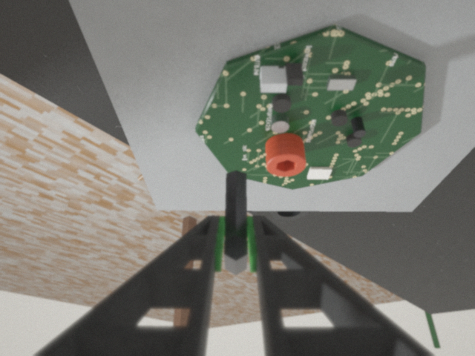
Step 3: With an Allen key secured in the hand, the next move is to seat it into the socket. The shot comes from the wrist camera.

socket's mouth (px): [286, 166]
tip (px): [236, 175]
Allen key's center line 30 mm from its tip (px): [235, 250]
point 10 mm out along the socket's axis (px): [287, 185]
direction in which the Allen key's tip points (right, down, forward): [0.00, -0.85, 0.53]
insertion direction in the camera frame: [0.00, -0.85, 0.52]
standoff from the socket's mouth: 15 mm
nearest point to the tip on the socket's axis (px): [288, 196]
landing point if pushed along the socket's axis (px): [236, 144]
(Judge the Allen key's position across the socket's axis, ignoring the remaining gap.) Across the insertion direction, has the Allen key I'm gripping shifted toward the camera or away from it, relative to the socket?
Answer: It has shifted toward the camera.
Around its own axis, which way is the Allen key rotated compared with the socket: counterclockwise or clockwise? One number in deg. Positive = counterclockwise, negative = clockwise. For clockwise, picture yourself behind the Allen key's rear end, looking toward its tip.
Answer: 0.0
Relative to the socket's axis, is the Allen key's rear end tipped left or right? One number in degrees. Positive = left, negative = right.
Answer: -0.1
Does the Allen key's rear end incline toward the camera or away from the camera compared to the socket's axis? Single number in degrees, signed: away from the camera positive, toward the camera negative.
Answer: -0.1
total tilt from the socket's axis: 0.1 deg
